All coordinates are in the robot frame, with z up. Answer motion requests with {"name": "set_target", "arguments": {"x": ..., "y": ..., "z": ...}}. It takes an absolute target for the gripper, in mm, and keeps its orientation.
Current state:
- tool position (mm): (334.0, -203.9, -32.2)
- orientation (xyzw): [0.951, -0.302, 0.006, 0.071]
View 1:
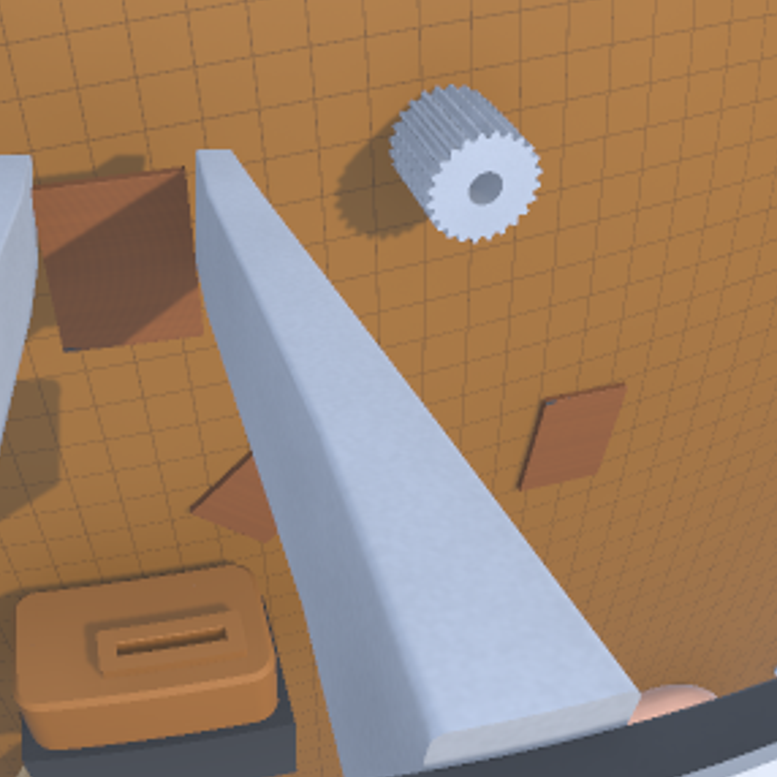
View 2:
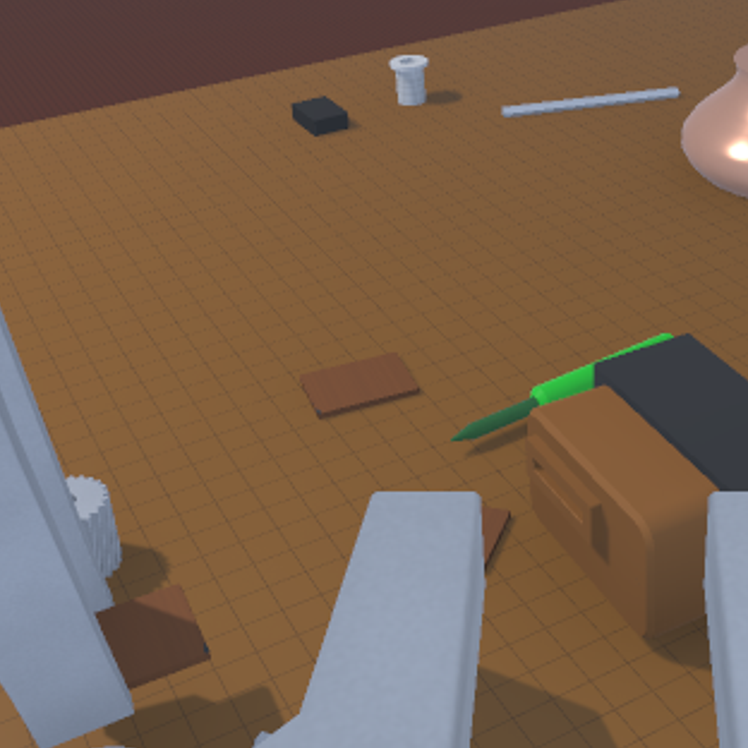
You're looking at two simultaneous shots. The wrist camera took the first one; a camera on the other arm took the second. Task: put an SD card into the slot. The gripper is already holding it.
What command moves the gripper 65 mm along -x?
{"name": "set_target", "arguments": {"x": 269.0, "y": -203.9, "z": -32.2}}
